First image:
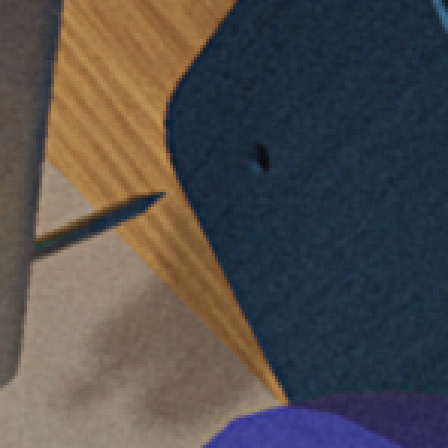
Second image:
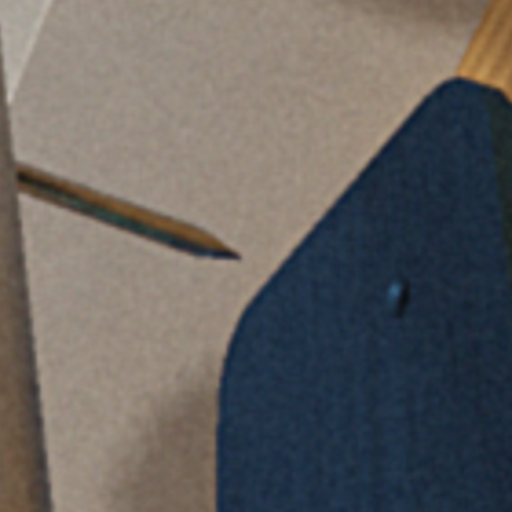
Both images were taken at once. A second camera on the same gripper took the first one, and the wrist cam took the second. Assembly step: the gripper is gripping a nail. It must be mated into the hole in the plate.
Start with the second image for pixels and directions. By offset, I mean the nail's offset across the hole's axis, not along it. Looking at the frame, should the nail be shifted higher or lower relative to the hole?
Higher
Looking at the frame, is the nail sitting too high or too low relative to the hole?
Too low
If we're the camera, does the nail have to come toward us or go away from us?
away from us
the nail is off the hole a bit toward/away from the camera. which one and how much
toward, 1 mm
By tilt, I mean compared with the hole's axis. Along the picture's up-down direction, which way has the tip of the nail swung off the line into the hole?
Downward
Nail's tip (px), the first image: [165, 193]
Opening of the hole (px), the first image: [260, 160]
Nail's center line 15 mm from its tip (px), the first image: [42, 246]
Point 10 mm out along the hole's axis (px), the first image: [183, 196]
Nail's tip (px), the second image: [241, 258]
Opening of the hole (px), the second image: [398, 298]
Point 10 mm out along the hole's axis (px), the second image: [272, 255]
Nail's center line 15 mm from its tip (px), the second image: [52, 189]
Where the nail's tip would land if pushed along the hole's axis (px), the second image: [403, 313]
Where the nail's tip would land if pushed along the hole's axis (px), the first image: [265, 147]
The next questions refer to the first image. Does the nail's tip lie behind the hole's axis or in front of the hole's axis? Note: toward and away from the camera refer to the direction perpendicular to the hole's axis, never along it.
In front
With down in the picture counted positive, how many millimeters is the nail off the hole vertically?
-1 mm
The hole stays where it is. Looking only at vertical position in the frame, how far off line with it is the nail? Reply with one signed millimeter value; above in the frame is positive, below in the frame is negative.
+1 mm
